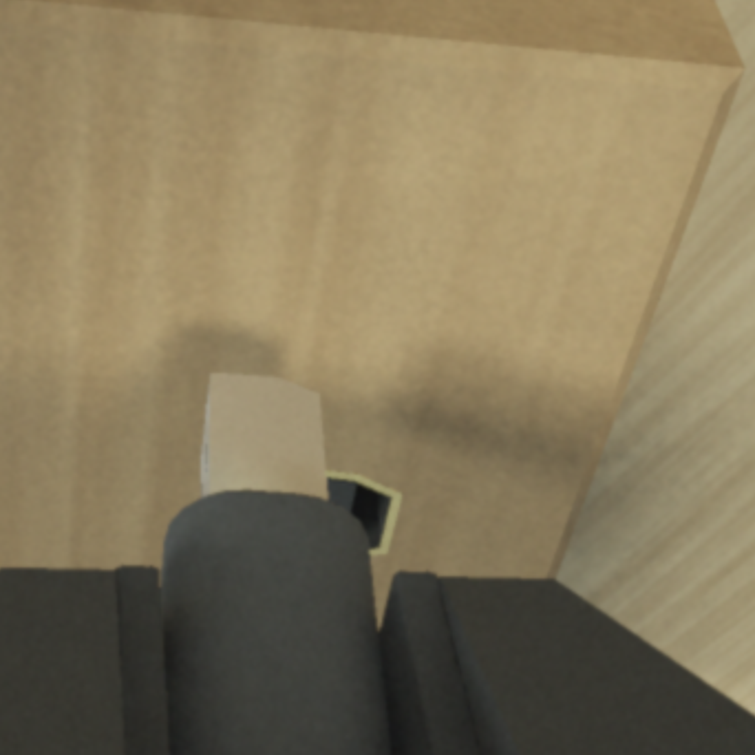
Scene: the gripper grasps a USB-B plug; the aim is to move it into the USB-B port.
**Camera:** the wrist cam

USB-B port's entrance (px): (336, 516)
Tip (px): (259, 418)
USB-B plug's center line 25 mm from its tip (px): (269, 733)
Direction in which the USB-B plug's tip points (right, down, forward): [0.09, -0.63, 0.77]
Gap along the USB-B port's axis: 10 mm
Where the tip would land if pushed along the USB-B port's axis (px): (265, 329)
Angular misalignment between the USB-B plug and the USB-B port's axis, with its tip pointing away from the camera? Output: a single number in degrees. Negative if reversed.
-1
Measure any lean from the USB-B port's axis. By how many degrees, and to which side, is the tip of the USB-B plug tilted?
4° to the left
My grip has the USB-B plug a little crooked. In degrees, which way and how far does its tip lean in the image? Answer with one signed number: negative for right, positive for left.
4°
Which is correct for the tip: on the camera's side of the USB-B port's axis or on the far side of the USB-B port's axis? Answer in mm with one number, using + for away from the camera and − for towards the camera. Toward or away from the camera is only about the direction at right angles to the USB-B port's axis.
-19
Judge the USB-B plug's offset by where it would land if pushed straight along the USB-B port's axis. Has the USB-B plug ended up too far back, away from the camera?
No
